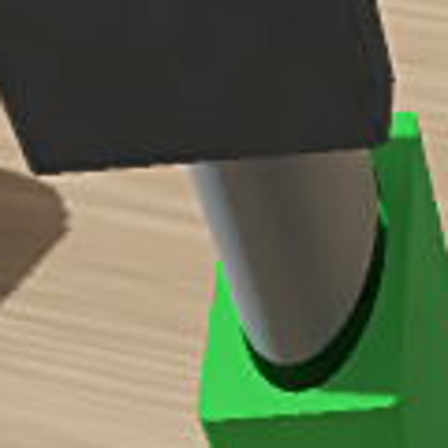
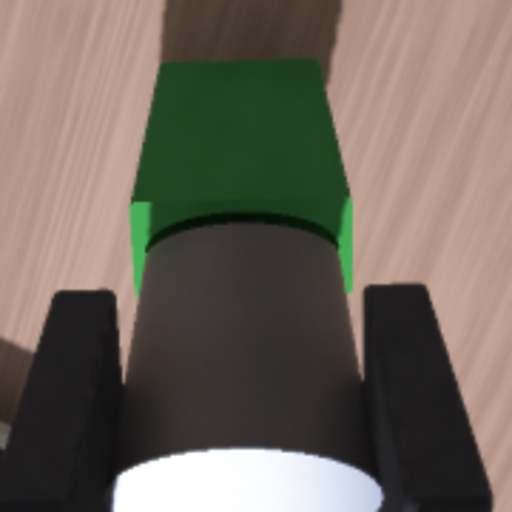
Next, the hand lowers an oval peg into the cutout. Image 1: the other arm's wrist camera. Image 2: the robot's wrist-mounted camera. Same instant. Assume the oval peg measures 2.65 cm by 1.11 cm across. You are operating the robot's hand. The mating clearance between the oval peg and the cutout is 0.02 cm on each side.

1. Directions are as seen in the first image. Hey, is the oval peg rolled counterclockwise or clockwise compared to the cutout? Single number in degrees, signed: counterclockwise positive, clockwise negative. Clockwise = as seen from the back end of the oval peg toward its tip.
0
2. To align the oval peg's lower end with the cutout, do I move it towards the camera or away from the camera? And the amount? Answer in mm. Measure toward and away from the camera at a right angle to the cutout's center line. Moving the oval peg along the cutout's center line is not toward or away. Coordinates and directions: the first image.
0.0 mm
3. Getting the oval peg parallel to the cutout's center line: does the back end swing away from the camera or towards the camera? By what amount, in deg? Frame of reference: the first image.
0°
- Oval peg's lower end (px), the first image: (305, 228)
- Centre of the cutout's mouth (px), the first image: (312, 255)
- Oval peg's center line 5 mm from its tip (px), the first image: (291, 183)
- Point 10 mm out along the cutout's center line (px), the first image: (286, 166)
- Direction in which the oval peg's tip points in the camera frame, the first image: [0.10, 0.71, 0.69]
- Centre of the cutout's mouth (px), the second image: (241, 248)
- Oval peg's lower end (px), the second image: (241, 260)
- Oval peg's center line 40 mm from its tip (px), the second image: (242, 460)
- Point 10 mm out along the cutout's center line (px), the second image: (242, 286)
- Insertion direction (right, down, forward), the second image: [0.03, -0.29, 0.96]
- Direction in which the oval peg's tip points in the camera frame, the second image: [0.04, -0.29, 0.96]
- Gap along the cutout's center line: 3.1 mm
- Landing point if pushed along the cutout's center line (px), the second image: (241, 248)
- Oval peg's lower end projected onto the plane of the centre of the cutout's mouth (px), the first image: (312, 255)
